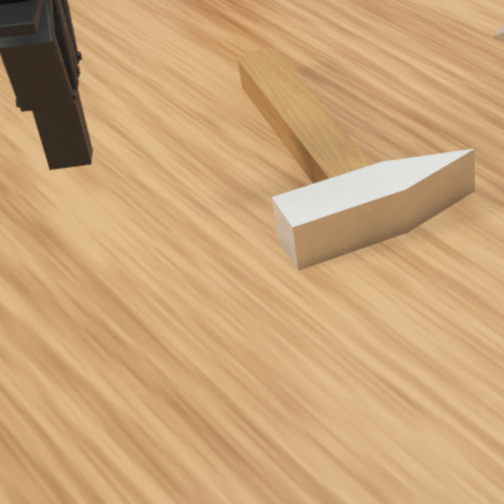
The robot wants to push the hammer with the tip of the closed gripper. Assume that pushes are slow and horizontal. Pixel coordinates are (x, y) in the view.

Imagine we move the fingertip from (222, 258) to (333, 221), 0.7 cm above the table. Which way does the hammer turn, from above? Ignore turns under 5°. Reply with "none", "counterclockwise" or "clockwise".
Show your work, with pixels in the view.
In the view, it goes mostly right.
The center of mass is at (358, 199). Projected to the push's height, it's at (359, 209).
The push's line passes through the center of mass.
Pushing right, through the center of mass, slides it with almost no turn.
Answer: none
